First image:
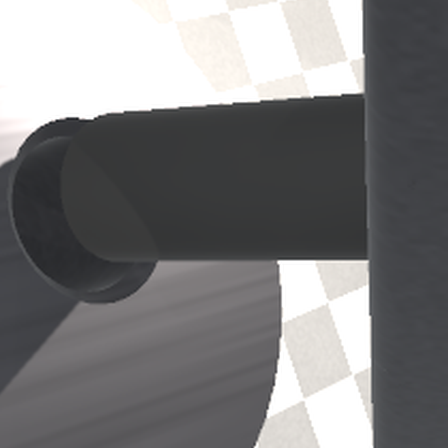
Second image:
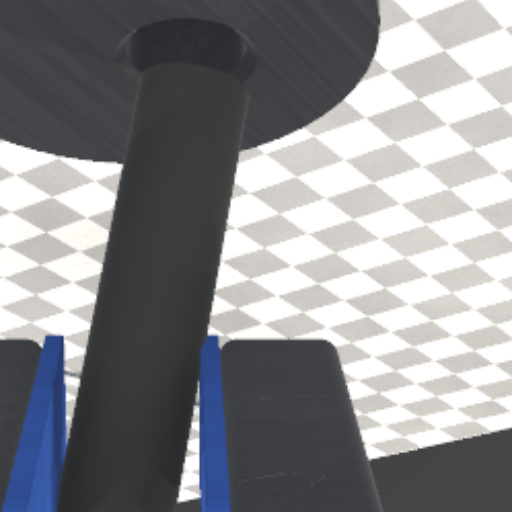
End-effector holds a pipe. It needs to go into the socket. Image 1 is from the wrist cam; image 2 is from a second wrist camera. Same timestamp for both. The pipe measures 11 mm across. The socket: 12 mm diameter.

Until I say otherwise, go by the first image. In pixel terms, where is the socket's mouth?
(89, 209)

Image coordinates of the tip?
(118, 186)

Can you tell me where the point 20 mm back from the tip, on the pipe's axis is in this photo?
(327, 178)

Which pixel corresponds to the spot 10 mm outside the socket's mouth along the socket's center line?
(177, 177)

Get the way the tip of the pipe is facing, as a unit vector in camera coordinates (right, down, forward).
[-0.83, 0.04, 0.56]

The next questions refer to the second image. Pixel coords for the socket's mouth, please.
(185, 60)

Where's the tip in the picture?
(194, 88)

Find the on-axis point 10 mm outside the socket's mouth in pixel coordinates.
(185, 146)

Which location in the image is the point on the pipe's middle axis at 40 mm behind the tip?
(121, 478)

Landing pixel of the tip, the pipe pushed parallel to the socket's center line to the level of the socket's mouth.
(194, 58)

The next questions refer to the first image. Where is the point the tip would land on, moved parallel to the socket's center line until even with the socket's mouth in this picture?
(88, 198)

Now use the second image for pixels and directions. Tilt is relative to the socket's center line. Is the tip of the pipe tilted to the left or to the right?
The tip is tilted to the right.

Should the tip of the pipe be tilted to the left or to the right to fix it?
The tip should be tilted to the left.

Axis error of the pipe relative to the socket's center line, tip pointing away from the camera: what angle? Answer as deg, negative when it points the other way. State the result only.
-8

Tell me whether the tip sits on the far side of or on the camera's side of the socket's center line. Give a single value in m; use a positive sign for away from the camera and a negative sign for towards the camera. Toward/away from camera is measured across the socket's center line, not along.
-0.0003

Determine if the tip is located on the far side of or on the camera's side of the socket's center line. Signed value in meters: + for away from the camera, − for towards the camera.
-0.0003

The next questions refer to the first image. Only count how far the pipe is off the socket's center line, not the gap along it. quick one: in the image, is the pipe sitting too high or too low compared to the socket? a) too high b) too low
a

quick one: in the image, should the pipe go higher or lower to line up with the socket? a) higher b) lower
b
